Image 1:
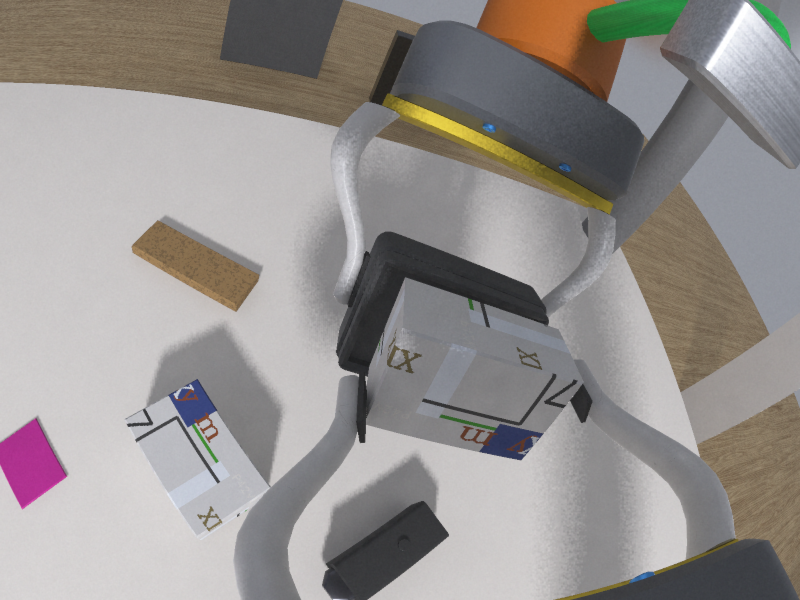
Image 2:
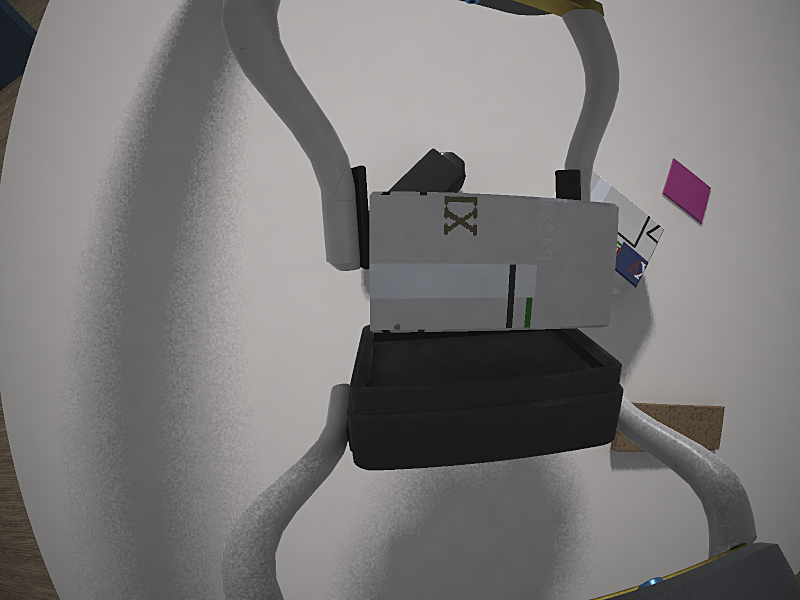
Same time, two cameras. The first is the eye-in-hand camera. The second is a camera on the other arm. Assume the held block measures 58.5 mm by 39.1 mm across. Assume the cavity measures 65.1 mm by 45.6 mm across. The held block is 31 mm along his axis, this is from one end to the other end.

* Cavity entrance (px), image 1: (444, 344)
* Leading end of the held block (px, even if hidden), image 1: (463, 347)
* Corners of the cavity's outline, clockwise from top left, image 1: (389, 268), (540, 323), (486, 403), (347, 363)
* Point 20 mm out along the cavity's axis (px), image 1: (451, 377)
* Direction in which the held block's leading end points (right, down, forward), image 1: [0.03, -0.50, 0.86]
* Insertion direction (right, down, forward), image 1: [-0.04, -0.50, 0.87]
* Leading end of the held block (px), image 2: (478, 310)
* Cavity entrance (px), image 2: (477, 343)
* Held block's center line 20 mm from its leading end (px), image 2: (481, 237)
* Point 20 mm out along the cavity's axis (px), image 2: (477, 278)
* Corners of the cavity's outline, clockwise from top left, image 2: (373, 326), (551, 315), (609, 362), (364, 383)
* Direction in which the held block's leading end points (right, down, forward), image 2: [-0.01, 0.98, 0.21]
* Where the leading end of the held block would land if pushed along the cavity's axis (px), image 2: (478, 355)
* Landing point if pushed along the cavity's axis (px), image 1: (457, 327)

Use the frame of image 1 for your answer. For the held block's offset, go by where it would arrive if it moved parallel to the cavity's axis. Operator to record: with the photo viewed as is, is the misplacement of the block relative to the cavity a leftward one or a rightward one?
Rightward

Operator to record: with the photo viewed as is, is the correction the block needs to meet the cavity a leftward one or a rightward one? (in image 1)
Leftward

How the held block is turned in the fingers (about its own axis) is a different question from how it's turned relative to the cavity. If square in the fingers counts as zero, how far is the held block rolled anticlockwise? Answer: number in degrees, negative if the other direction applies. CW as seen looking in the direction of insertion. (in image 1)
-21

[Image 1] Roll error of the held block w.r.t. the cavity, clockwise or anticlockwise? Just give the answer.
Anticlockwise

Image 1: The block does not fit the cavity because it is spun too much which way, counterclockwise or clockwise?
counterclockwise

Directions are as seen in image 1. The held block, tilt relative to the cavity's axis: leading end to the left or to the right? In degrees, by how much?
Right, 4°

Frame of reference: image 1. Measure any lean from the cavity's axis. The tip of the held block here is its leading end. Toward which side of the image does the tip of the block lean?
Right

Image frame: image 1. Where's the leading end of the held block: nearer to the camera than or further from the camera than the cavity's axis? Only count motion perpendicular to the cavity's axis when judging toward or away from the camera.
Nearer

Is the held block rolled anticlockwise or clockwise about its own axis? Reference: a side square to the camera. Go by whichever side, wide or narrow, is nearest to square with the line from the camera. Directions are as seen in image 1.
Clockwise

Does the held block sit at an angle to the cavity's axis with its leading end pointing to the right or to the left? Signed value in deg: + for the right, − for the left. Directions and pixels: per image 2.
-3

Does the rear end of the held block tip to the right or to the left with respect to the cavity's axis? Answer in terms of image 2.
Right

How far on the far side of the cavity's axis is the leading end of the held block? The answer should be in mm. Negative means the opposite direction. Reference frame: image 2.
-9.2

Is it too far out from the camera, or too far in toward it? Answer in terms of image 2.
Too far in toward the camera, 9.2 mm.
